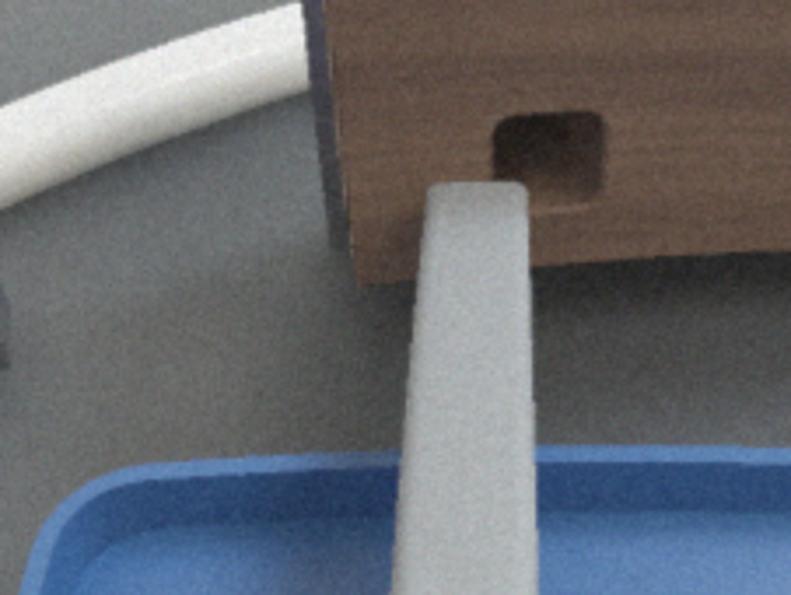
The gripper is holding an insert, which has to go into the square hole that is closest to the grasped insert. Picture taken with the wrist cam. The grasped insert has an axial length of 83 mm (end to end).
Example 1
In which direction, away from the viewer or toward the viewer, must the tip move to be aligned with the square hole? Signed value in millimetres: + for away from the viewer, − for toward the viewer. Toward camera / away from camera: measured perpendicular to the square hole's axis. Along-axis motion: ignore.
-3.8
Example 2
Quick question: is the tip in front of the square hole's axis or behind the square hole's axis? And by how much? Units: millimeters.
Behind, 3.8 mm
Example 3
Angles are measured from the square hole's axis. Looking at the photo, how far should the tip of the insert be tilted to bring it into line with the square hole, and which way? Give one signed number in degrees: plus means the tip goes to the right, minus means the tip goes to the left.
-9.9°
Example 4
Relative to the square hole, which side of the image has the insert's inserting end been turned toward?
Right
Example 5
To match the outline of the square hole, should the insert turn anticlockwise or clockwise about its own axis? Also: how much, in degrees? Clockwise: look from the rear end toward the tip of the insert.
0.0°
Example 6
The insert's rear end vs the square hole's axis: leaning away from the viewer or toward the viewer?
Toward
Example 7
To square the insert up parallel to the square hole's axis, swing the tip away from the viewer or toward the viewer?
Toward
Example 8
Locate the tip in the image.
(477, 223)
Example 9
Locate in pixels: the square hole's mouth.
(548, 164)
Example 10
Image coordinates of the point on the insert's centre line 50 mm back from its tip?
(467, 536)
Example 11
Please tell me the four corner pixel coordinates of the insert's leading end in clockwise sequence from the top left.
(426, 183), (527, 182), (525, 261), (430, 262)
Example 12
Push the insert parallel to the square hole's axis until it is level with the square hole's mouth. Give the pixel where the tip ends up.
(475, 218)
